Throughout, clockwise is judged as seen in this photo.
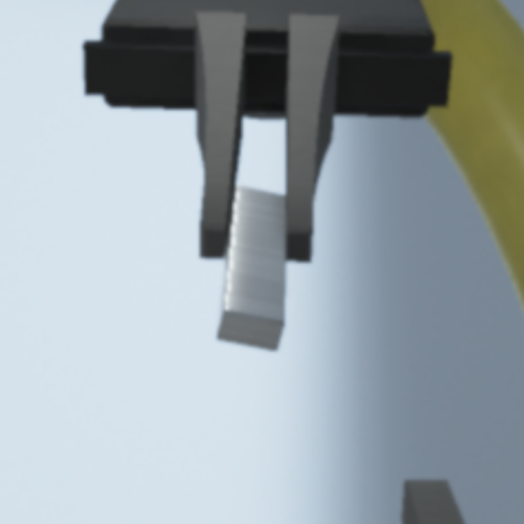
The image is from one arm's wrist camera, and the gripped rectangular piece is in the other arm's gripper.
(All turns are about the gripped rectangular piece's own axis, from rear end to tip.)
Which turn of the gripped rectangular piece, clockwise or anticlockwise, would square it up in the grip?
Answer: Anticlockwise
